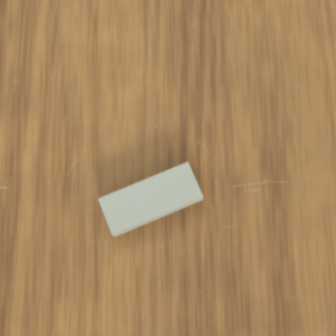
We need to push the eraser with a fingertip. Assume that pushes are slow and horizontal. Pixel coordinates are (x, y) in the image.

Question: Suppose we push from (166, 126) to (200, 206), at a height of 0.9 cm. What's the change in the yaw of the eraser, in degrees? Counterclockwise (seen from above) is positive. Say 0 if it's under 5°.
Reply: -45
